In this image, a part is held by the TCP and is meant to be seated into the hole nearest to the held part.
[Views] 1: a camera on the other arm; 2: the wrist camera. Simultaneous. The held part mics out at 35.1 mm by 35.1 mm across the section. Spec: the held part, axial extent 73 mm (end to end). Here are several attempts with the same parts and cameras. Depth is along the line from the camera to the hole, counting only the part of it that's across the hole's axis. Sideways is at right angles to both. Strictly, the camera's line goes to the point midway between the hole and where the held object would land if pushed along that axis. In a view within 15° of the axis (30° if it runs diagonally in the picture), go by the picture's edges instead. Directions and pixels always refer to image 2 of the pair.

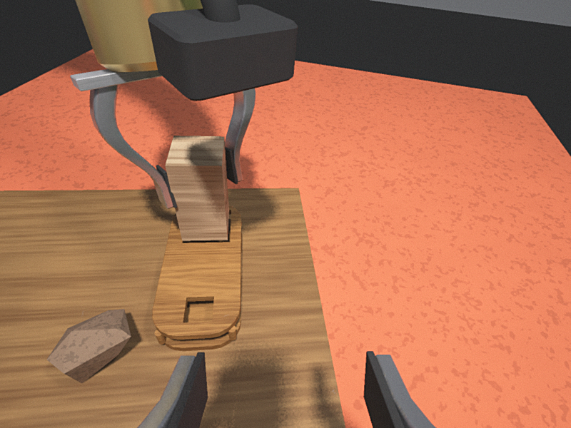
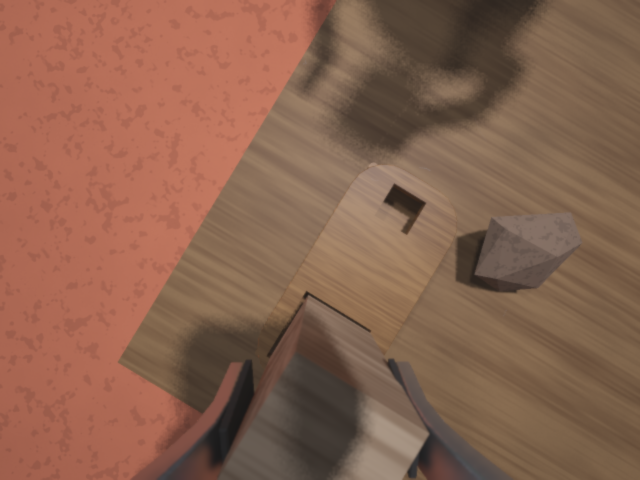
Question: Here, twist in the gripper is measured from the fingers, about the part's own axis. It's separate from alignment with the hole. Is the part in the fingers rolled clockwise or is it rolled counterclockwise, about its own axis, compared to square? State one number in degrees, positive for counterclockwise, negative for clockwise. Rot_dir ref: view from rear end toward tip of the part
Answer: -31.7
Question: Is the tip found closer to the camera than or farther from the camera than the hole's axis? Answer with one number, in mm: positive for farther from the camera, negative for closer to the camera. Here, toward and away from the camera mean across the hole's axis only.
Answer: 0.4

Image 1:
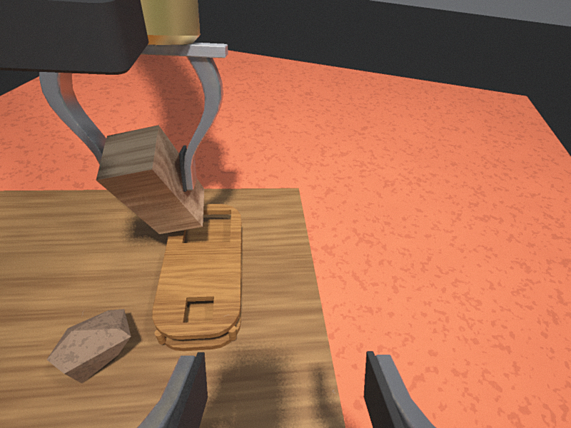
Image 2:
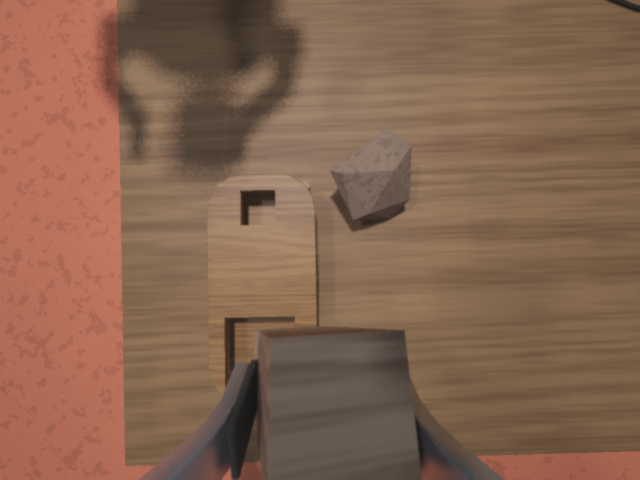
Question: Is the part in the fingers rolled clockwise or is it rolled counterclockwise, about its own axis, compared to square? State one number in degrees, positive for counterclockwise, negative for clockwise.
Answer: 2.1

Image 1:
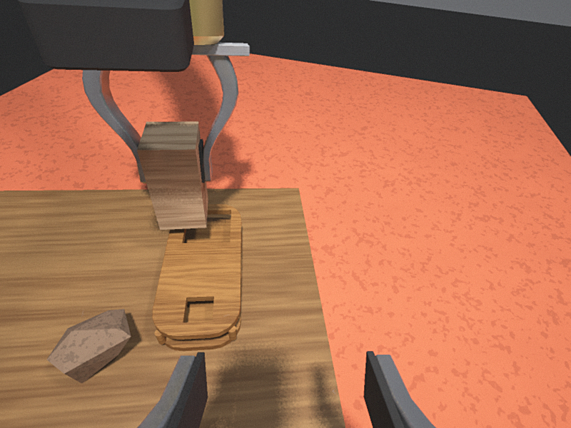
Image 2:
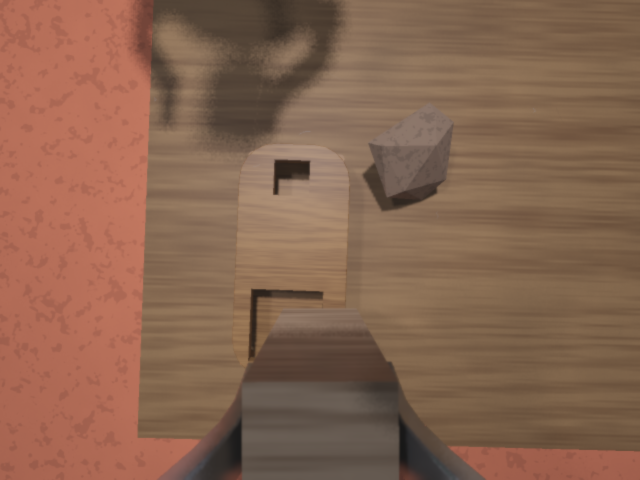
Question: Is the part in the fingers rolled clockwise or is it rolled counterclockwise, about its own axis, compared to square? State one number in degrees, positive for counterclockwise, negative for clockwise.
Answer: 0.0
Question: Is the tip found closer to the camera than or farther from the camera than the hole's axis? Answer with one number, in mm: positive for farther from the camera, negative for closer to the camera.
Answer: 2.9

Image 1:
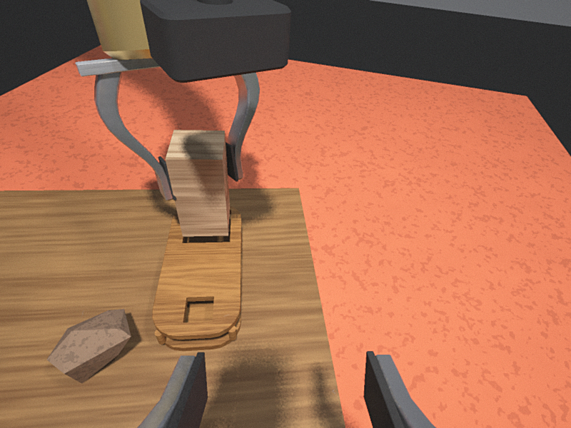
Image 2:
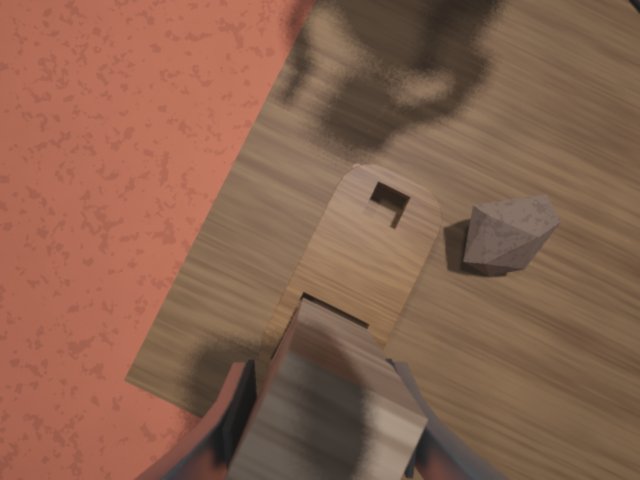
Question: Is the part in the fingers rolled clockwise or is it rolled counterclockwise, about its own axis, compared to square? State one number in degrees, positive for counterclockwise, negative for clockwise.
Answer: -26.6
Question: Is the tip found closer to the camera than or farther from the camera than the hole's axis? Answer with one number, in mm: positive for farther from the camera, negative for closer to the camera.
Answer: 0.8

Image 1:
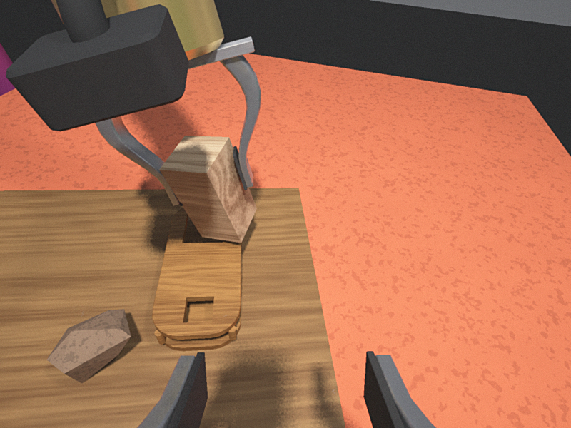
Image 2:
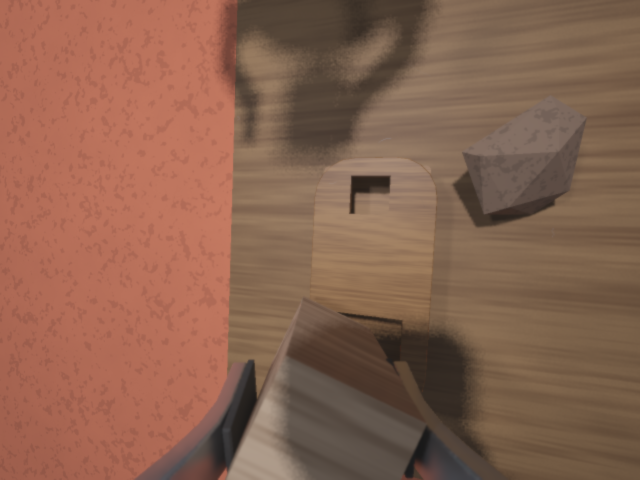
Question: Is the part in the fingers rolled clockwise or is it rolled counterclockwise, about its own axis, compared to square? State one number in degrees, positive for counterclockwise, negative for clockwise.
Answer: -25.9
